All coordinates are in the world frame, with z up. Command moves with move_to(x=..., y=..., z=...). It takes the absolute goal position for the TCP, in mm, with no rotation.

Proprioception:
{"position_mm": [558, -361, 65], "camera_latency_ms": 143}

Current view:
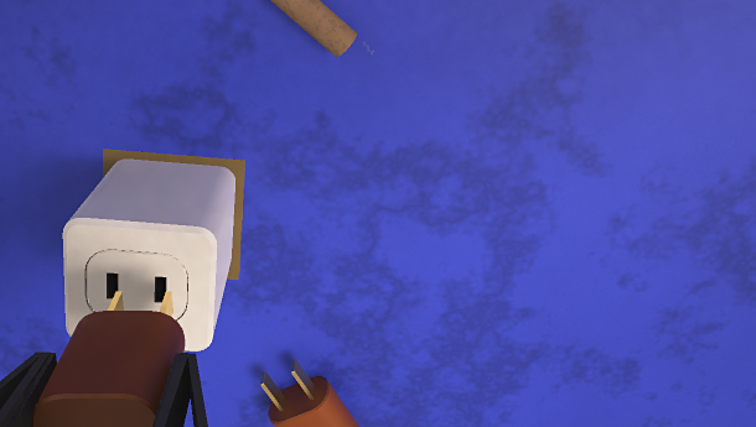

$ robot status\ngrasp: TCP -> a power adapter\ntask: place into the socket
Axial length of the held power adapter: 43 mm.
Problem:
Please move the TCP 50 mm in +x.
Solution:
move_to(x=608, y=-361, z=65)
